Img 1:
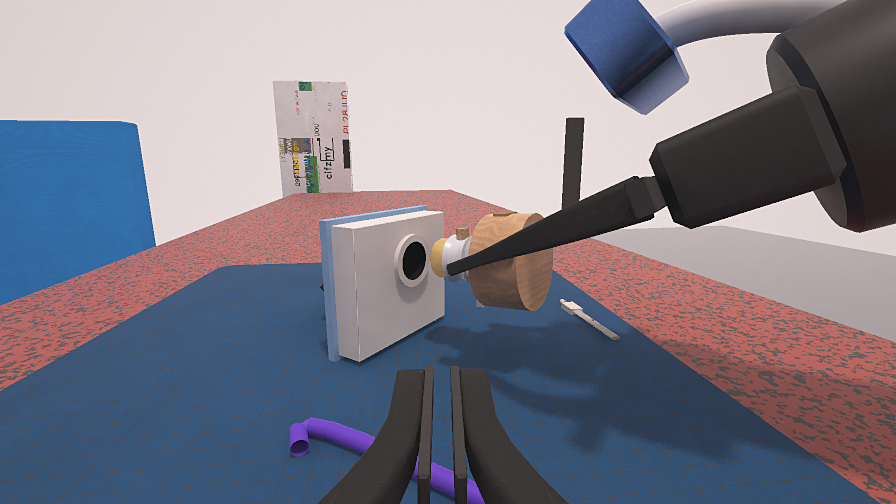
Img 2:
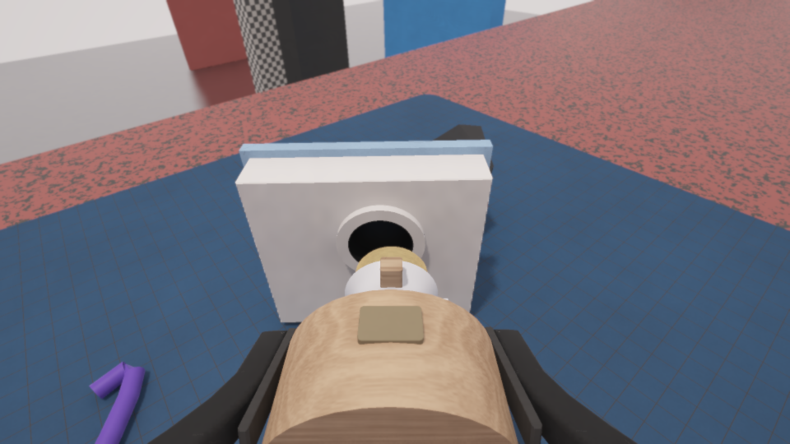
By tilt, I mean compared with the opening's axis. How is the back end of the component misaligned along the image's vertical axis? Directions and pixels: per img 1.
Tilted up
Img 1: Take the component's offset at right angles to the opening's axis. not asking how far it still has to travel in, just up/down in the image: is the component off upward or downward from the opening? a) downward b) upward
b
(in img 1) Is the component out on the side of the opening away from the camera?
Yes
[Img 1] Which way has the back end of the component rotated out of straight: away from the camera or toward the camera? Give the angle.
Toward the camera, 2°
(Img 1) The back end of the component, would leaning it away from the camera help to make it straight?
Yes
